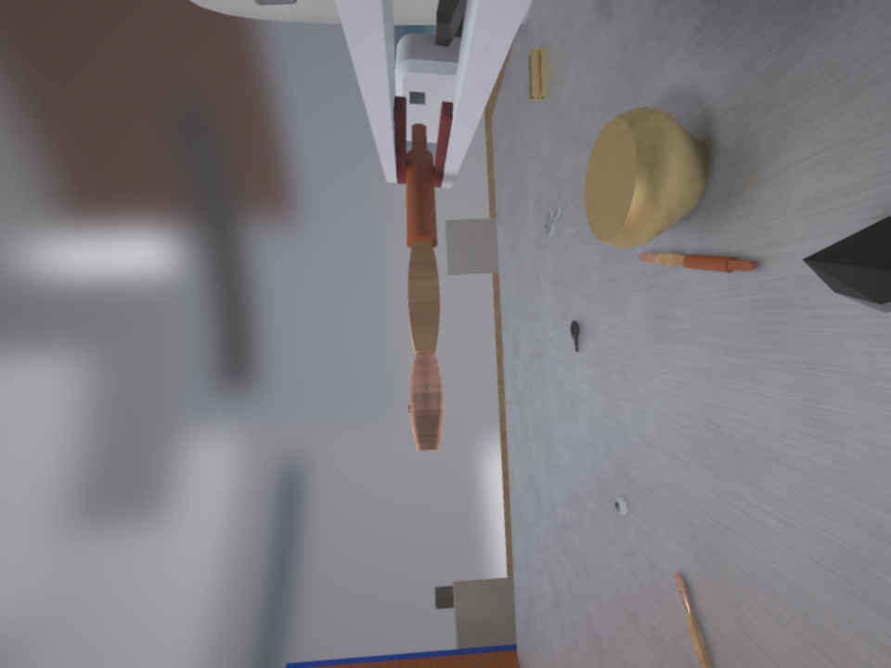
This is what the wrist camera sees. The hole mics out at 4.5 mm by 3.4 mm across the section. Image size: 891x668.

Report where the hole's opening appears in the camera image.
[417, 98]

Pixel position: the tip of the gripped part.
[418, 125]

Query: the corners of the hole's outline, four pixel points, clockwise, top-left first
[409, 91], [425, 92], [425, 104], [409, 103]

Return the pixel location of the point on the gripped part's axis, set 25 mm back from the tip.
[420, 192]

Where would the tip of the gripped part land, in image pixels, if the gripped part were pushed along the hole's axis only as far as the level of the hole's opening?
[419, 102]

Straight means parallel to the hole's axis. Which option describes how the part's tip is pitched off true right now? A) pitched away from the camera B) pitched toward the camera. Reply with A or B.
B

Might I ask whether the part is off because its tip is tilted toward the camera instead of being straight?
Yes

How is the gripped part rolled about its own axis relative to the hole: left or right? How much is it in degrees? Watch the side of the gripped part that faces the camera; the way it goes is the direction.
1 deg left

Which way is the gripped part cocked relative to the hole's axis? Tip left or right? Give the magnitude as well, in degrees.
2 deg left

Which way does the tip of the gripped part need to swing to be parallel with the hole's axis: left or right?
Right

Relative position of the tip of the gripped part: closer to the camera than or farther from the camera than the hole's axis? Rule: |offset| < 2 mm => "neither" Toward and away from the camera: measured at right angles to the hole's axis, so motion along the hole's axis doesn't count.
neither

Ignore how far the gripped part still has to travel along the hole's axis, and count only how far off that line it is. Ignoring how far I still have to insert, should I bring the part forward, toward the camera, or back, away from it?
I should bring it forward.
